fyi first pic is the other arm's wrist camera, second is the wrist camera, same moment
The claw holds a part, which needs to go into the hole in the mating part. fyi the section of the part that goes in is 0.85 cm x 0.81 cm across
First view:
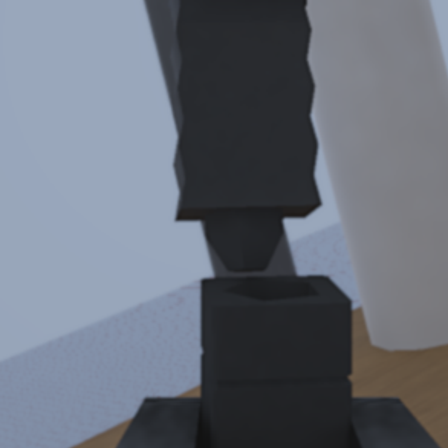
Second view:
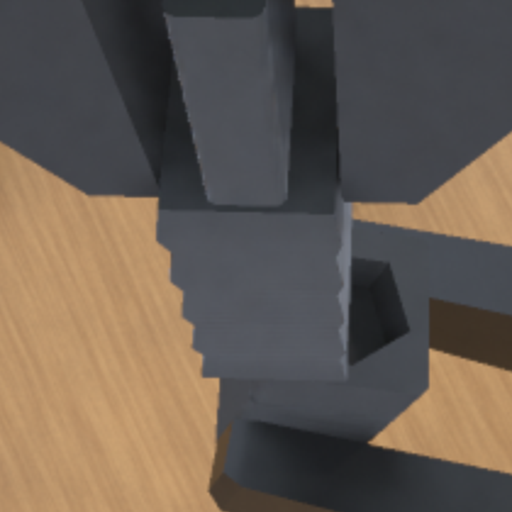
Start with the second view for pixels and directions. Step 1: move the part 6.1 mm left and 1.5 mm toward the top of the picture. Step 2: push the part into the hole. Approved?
No. That move goes the wrong way. Tilt the part's tail end 16 degrees right, pivoting on its leading end. Shift the part 6.1 mm right and 1.5 mm toward the top of the picture. Then push it straight in.
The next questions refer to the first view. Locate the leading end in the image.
[248, 270]
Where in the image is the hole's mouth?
[273, 289]
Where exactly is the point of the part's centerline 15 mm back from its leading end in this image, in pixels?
[242, 132]
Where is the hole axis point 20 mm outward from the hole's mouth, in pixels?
[273, 92]
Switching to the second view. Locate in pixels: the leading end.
[283, 312]
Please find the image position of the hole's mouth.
[352, 305]
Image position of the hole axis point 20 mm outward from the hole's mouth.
[431, 208]
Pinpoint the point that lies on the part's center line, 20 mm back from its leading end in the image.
[268, 210]
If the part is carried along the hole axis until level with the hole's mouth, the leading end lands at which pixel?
[280, 316]
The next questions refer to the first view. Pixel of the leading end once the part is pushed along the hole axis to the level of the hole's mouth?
[248, 277]
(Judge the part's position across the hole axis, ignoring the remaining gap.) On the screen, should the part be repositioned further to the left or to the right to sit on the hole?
It should be repositioned further to the right.
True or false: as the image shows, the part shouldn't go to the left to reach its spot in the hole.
True
